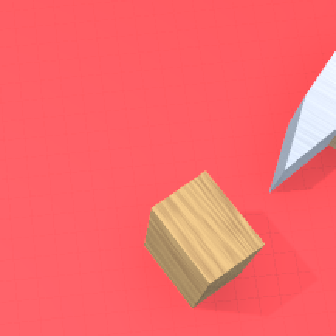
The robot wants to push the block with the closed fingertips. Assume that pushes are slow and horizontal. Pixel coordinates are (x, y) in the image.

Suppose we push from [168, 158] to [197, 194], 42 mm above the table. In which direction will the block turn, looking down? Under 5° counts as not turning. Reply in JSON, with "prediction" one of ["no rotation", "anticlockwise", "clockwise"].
{"prediction": "clockwise"}
